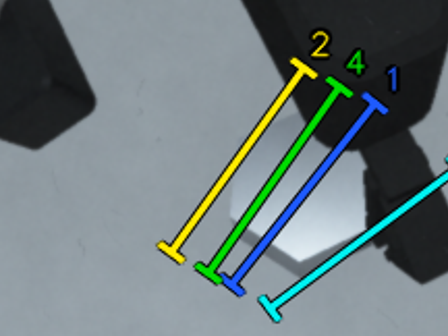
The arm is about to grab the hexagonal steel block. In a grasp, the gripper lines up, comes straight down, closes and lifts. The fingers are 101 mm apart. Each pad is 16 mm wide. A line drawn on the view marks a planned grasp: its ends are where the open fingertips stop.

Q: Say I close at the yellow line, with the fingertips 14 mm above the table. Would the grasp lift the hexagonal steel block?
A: No.
